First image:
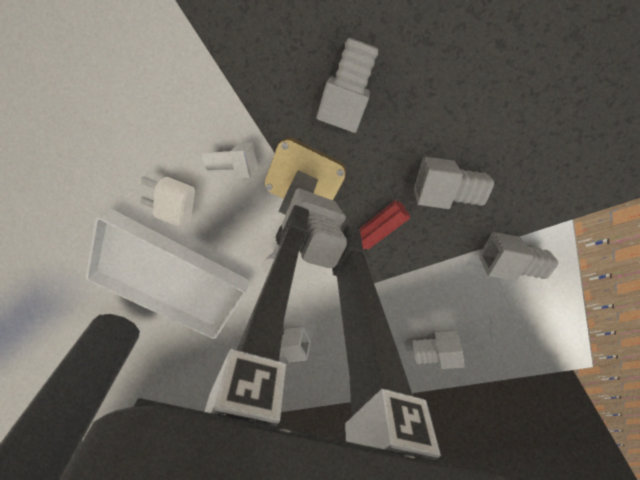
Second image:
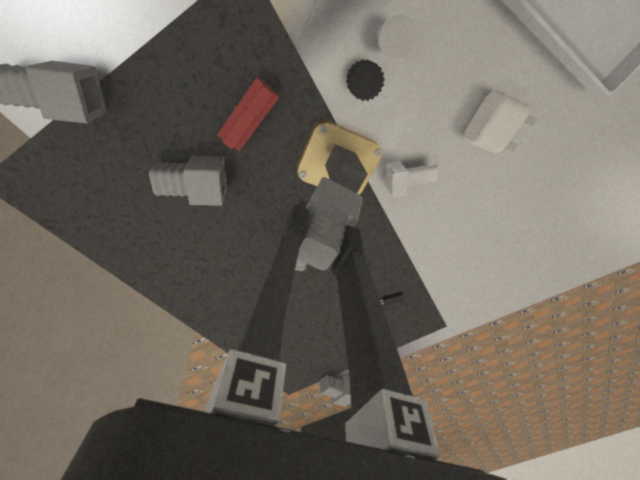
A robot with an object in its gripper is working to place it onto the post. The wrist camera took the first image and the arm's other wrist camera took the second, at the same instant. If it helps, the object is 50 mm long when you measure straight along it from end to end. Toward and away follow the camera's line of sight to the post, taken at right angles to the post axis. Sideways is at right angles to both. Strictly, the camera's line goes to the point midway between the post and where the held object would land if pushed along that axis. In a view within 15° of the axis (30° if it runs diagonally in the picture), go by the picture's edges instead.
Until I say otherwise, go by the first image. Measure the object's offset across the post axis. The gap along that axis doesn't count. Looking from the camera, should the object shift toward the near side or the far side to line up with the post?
Far side
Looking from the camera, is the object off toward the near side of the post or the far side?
Near side
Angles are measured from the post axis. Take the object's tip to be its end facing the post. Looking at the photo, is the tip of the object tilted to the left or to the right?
To the left.
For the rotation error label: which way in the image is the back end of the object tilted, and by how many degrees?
Right, 16°
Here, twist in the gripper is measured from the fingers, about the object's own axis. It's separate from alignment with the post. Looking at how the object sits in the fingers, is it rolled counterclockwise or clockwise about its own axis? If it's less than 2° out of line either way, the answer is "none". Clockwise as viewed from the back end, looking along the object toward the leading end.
none
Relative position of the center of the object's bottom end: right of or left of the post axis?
Right
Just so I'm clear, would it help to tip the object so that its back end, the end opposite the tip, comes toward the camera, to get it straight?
No
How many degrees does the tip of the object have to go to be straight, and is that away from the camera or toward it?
13°, toward the camera
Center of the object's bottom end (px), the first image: (308, 214)
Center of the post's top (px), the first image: (294, 207)
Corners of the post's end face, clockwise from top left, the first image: (286, 191), (310, 202), (300, 222), (278, 211)
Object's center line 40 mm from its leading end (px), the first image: (321, 242)
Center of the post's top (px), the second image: (350, 181)
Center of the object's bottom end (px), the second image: (333, 202)
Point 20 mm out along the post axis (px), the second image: (356, 194)
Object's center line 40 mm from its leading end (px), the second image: (319, 243)
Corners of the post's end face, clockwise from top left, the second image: (344, 164), (368, 174), (355, 196), (332, 188)
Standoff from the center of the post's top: 18.5 mm
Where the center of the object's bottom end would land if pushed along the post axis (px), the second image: (329, 189)
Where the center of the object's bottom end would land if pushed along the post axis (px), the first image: (313, 201)
